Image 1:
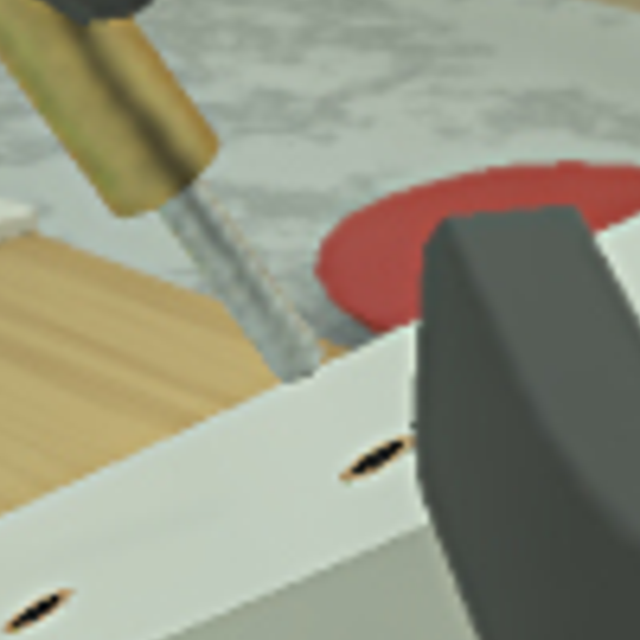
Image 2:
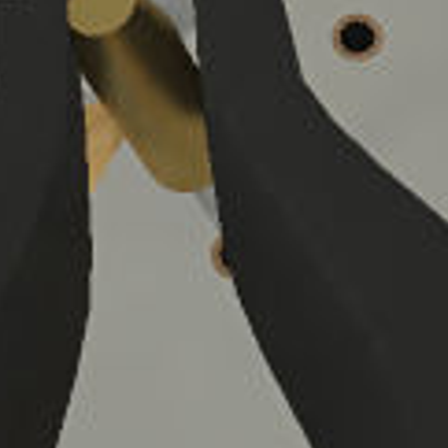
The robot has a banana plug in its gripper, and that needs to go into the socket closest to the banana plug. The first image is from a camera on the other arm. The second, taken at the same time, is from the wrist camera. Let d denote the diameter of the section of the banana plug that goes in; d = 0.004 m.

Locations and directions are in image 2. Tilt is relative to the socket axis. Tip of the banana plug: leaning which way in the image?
Right
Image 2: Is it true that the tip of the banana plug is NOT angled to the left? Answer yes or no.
yes
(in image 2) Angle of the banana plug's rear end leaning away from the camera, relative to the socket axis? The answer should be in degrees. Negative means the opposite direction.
9
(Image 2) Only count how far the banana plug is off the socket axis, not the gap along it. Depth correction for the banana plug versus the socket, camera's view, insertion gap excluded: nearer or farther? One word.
nearer
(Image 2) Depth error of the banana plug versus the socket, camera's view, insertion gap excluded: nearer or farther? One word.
farther
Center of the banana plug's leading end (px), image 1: (304, 370)
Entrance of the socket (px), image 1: (377, 458)
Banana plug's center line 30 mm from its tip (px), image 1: (68, 41)
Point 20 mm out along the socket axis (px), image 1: (242, 222)
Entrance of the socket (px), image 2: (238, 253)
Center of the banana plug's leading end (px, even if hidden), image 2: (232, 220)
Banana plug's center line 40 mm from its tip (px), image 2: (122, 40)
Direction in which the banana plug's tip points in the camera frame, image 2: [0.23, 0.51, 0.83]
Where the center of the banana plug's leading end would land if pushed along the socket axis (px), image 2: (237, 241)
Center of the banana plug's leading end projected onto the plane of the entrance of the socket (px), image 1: (361, 469)
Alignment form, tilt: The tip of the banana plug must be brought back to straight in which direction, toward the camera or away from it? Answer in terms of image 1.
The tip must be brought back 11° toward the camera.
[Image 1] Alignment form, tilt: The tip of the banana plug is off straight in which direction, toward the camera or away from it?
The tip is off straight by 11° away from the camera.
